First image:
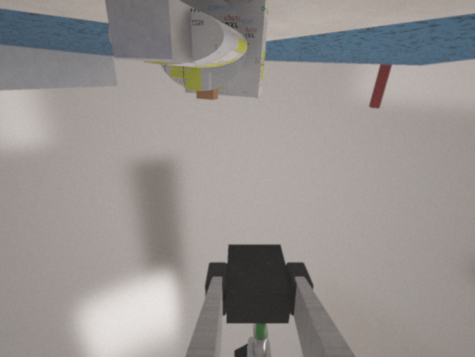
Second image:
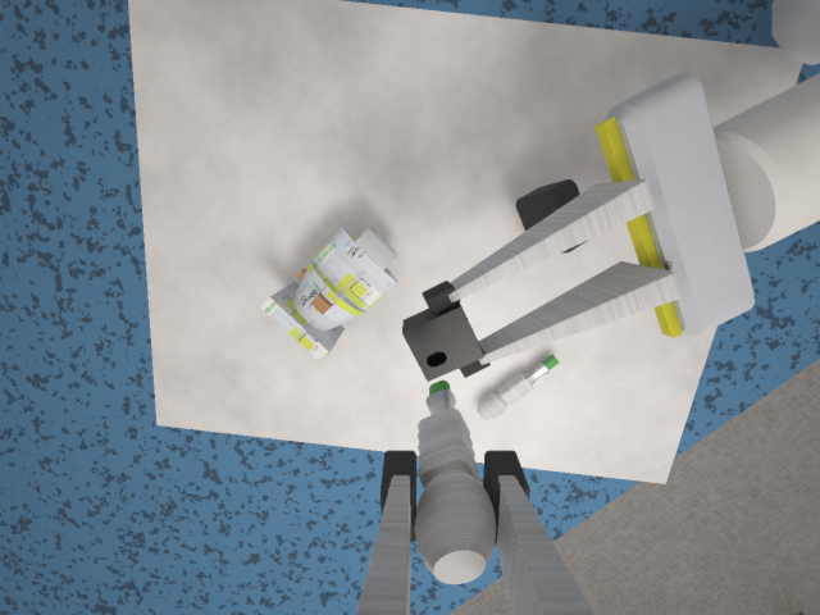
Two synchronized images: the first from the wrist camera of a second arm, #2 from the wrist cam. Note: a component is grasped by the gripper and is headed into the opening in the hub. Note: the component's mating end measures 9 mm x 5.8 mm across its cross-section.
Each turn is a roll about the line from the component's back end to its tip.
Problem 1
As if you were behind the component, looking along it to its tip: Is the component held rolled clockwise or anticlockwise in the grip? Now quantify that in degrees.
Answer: 26° anticlockwise
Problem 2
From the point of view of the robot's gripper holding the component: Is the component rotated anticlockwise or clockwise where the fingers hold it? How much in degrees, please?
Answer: 26° anticlockwise
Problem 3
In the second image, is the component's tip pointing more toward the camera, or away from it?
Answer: Away
